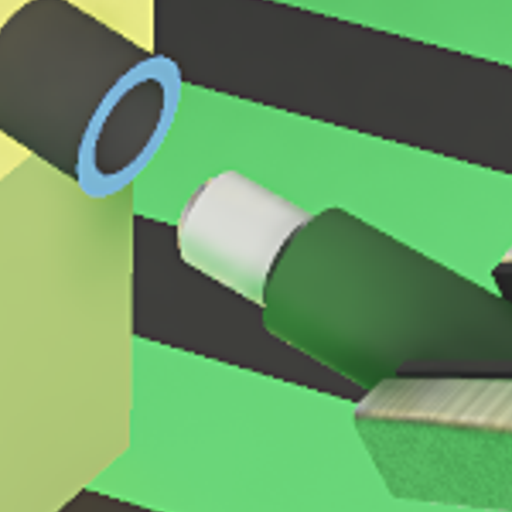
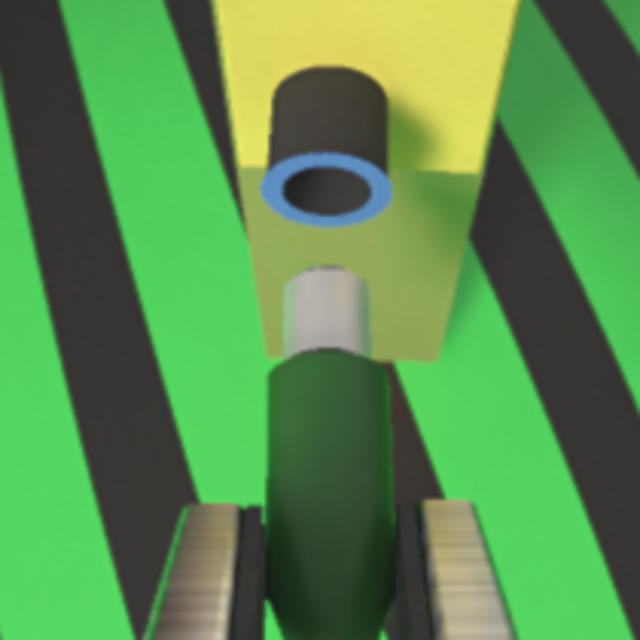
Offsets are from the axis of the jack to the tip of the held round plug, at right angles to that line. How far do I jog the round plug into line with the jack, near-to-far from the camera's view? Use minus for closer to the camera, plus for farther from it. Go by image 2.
-6 mm

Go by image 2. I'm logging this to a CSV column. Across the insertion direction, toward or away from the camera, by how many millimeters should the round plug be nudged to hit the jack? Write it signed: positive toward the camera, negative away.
6

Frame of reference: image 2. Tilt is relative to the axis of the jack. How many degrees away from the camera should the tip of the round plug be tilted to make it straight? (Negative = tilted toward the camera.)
-2°

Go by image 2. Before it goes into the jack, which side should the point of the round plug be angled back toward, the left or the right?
It should be angled back toward the right.

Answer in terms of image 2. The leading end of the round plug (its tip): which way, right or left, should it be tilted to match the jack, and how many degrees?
Right, 2°
